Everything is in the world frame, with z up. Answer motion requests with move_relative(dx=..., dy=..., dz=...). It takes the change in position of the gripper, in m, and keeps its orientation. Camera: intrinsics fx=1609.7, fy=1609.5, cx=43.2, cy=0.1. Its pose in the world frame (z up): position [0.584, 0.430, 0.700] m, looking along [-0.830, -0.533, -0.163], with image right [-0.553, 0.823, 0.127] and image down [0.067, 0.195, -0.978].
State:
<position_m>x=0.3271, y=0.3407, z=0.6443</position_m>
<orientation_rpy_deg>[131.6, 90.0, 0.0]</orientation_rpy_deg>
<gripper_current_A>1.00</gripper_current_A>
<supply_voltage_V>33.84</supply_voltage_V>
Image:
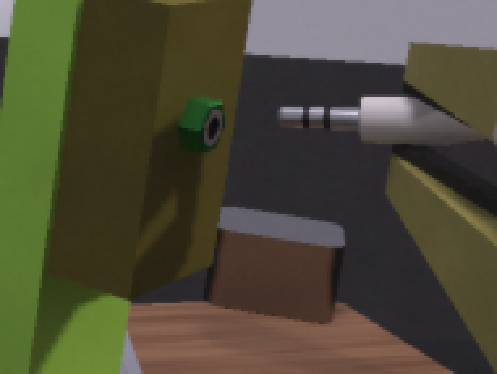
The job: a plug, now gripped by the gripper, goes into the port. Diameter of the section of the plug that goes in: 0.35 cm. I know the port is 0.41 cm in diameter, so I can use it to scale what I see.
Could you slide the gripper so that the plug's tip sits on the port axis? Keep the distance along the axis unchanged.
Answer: move_relative(dx=0.0038, dy=0.0000, dz=-0.0039)
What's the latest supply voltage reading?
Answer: 33.84 V
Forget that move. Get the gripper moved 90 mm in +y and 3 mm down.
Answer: move_relative(dx=0.0000, dy=0.0900, dz=-0.0030)
